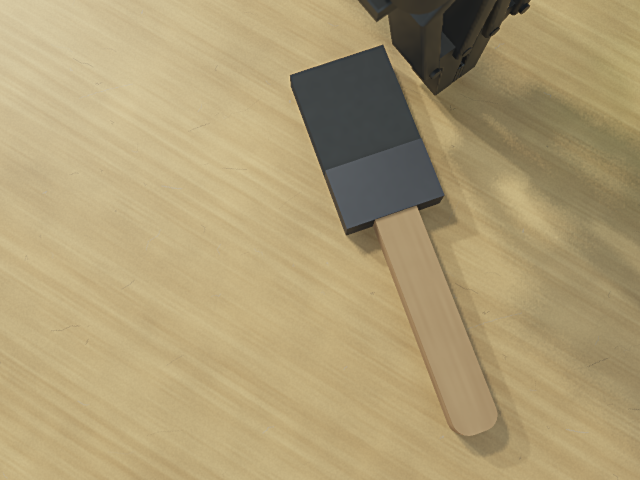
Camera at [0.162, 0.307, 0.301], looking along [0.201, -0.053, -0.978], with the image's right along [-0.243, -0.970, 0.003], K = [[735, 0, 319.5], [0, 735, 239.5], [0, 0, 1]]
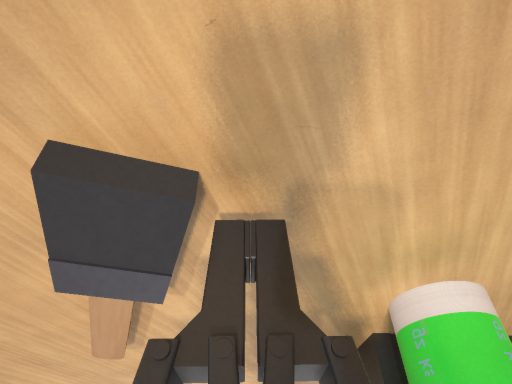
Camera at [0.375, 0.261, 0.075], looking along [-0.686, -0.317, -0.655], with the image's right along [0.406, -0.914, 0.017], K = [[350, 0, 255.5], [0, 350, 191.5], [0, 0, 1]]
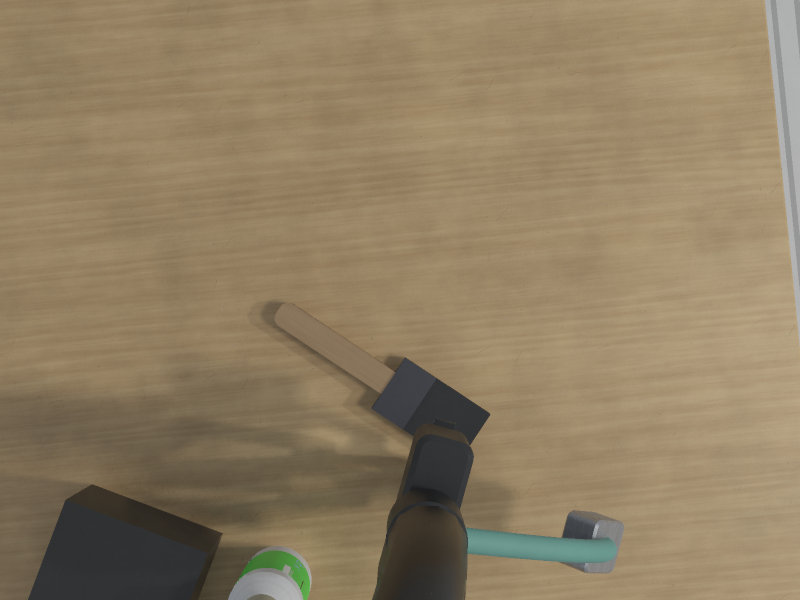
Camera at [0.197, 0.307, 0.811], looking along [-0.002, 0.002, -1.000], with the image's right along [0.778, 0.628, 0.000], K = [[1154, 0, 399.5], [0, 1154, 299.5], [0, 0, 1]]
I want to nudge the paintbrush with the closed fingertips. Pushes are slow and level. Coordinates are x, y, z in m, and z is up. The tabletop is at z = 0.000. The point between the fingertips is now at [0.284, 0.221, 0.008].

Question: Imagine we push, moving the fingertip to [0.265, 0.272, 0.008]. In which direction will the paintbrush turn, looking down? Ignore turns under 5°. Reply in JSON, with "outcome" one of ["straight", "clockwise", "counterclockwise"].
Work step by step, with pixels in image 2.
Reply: The push goes from [250, 234] to [86, 229].
In image 2, it goes mostly left.
The center of mass is at [115, 279]. Projected to the push's height, it's at [114, 283].
The push's line passes above the center of mass.
Pushing left, above the center of mass, turns it counterclockwise.
Answer: {"outcome": "counterclockwise"}

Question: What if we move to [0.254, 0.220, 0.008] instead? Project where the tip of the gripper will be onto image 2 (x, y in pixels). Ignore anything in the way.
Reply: [222, 273]

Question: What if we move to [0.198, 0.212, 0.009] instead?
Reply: [200, 327]
